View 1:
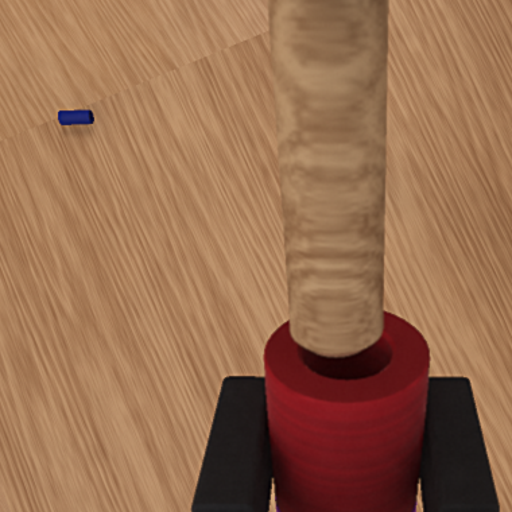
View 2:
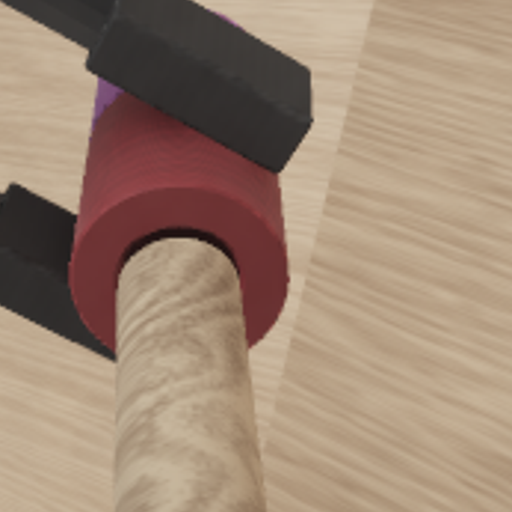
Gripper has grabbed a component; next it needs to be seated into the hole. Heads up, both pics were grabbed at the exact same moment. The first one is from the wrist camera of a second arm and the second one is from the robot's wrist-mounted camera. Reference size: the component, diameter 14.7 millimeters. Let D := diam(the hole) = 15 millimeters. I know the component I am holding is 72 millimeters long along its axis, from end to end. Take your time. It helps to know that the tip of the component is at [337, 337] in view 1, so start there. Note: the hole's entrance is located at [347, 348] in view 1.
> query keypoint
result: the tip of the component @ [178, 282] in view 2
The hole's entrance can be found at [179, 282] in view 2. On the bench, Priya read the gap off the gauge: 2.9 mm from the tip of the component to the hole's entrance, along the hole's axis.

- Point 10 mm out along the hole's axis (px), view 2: [178, 328]
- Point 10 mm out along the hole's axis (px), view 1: [347, 296]
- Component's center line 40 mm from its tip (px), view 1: [330, 77]
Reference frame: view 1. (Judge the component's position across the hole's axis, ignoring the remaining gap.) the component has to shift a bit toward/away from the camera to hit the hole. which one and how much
away, 1.0 mm
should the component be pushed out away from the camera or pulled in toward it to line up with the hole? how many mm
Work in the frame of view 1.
pushed out away from the camera, 1.0 mm
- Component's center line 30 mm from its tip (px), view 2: [186, 438]
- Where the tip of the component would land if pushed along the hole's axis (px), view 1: [337, 352]
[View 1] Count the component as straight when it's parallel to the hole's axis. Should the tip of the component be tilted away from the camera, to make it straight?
Yes
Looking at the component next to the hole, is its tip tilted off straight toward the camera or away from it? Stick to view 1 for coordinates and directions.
Its tip is tilted off toward the camera.
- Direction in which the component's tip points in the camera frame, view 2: [-0.06, -0.56, 0.83]
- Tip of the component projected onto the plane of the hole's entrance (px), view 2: [178, 269]
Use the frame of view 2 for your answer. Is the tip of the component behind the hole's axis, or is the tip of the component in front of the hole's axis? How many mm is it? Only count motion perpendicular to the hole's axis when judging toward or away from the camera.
In front, 1.9 mm
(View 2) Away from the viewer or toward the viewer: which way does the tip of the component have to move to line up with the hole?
Away
